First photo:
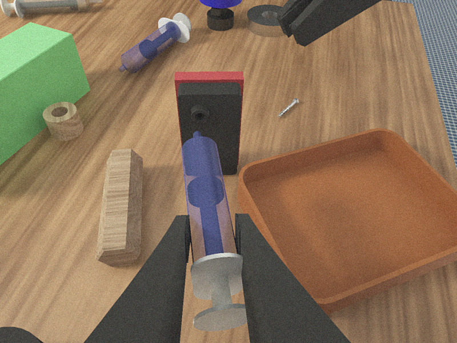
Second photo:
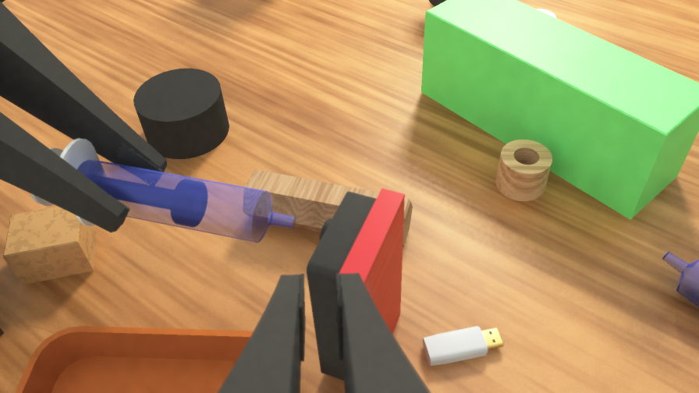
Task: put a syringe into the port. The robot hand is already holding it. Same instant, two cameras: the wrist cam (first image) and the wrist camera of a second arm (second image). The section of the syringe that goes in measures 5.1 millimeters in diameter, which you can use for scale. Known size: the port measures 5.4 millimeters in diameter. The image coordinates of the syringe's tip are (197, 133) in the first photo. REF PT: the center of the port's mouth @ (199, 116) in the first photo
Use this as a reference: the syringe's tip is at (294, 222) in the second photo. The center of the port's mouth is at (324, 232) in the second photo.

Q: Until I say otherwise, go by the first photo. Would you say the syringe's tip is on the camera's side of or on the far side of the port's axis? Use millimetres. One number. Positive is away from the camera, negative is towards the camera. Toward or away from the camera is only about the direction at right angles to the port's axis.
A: +1.5
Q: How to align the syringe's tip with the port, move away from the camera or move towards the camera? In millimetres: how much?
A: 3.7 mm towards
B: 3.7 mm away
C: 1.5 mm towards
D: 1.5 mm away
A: C
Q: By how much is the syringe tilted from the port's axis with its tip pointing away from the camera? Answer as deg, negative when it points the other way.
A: +1
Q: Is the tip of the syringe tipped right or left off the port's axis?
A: left
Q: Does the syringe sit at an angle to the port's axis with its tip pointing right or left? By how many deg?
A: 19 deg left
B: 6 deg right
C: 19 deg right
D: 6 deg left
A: D
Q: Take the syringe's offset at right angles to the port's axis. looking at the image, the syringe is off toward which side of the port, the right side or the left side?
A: the left side
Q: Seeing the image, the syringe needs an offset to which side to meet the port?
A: The right
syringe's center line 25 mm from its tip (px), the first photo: (202, 168)
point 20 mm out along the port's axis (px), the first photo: (199, 142)
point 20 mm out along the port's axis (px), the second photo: (272, 217)
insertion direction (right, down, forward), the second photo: [0.93, 0.25, -0.28]
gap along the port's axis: 12.3 mm
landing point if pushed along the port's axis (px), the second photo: (326, 232)
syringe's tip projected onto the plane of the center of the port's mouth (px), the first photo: (197, 118)
